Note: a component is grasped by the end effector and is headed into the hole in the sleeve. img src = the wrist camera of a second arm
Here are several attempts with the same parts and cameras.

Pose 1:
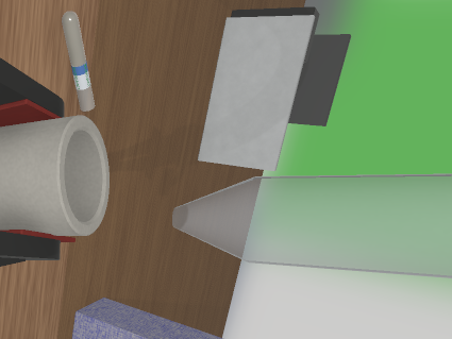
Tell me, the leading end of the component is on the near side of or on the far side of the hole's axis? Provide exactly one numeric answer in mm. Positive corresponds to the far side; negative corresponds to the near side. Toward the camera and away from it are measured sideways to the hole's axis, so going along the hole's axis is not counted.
1
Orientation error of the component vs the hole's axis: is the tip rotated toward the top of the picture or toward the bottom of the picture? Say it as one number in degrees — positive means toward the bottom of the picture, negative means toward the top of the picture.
-3
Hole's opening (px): (87, 176)
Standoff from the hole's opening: 18 mm

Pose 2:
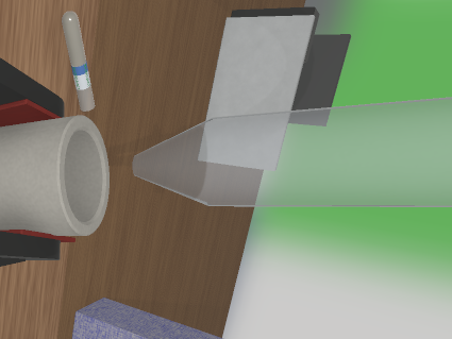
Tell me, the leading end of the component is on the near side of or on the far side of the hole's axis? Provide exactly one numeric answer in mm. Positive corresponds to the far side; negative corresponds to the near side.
-3
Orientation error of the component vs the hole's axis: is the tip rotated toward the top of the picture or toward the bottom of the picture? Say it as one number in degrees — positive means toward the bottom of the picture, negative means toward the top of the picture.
-2
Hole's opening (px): (87, 176)
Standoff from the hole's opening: 12 mm

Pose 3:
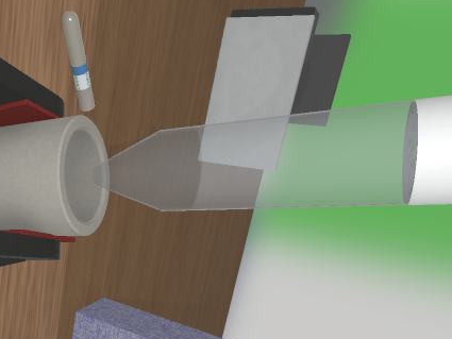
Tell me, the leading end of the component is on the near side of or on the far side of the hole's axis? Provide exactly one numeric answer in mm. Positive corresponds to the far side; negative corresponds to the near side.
0
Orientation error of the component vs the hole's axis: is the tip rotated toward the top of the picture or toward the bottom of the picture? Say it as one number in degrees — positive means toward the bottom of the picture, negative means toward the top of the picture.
0
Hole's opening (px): (87, 176)
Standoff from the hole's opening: 2 mm

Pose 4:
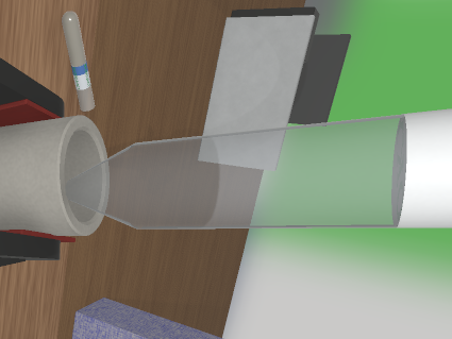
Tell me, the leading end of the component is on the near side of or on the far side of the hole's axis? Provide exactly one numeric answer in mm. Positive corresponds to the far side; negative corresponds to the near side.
-9
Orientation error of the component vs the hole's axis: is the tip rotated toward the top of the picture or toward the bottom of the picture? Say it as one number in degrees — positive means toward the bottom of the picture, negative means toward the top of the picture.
0
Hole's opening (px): (87, 176)
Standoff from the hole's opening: 0 mm

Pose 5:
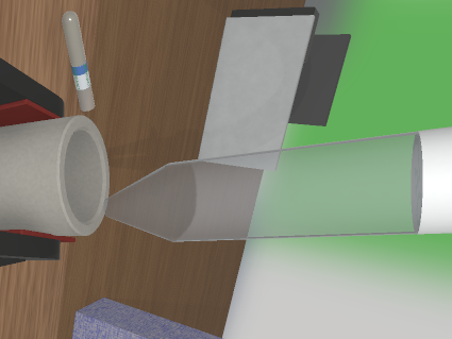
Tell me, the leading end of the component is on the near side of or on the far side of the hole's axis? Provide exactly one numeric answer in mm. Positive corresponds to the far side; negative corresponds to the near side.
2
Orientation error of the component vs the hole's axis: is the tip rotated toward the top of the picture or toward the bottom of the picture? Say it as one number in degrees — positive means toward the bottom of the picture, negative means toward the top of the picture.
3
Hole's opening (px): (87, 176)
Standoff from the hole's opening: 3 mm

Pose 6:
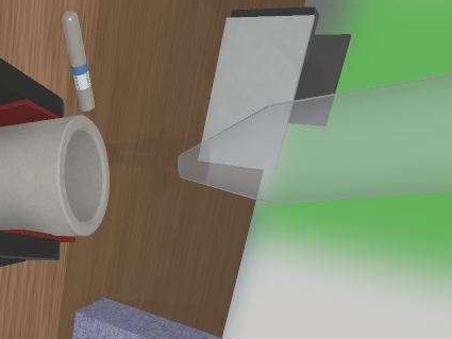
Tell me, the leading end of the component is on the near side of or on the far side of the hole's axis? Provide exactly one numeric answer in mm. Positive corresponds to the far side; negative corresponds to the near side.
-7
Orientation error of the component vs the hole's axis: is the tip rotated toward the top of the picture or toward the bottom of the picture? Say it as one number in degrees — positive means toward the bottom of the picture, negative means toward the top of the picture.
3
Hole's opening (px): (87, 176)
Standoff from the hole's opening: 22 mm

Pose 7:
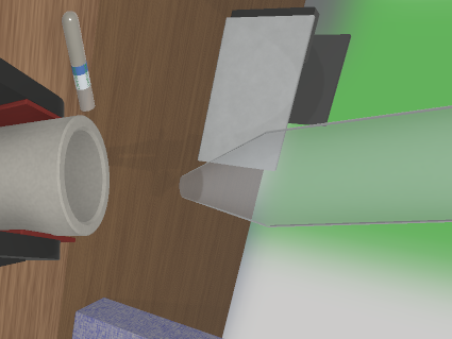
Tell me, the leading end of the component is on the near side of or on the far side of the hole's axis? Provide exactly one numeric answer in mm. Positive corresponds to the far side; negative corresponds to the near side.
-5
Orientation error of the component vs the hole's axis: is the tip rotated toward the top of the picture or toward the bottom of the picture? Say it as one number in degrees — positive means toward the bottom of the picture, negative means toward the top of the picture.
2
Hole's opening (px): (87, 176)
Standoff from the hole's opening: 21 mm

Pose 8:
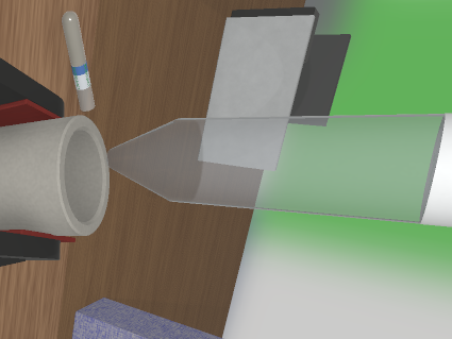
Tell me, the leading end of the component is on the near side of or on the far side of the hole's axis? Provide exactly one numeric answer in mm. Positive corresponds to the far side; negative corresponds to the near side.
1
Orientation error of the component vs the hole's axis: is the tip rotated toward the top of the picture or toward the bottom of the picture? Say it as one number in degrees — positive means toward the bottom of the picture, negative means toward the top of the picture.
-7
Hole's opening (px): (87, 176)
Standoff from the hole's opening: 5 mm
